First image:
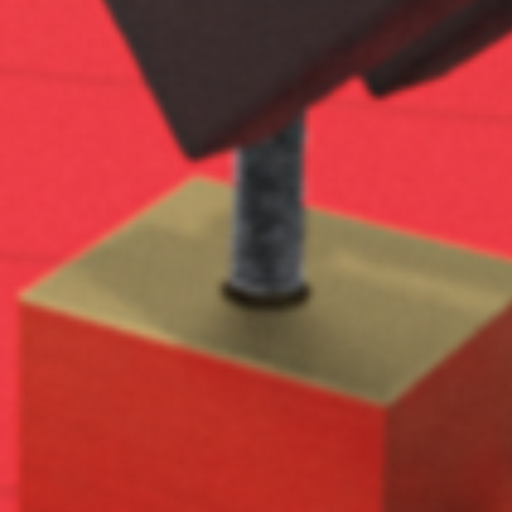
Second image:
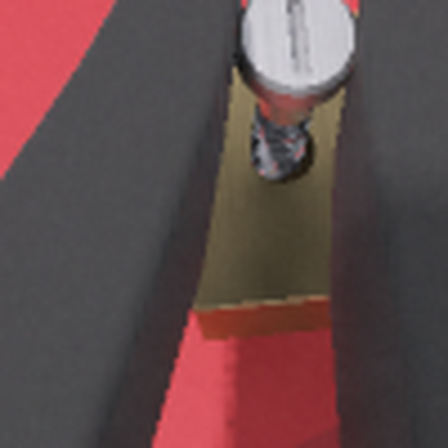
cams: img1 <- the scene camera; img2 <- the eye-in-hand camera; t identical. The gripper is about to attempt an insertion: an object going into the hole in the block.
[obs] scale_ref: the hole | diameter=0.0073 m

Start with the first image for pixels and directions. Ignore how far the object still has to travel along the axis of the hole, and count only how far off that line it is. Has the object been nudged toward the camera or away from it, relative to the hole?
Toward it
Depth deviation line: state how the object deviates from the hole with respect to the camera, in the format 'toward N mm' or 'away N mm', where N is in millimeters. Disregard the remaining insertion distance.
toward 1 mm
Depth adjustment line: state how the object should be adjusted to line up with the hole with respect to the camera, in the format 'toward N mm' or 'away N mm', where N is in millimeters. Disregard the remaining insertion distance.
away 1 mm
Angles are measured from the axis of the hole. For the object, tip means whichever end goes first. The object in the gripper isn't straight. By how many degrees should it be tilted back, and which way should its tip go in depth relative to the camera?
5°, tip away from the camera
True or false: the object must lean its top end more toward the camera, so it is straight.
True
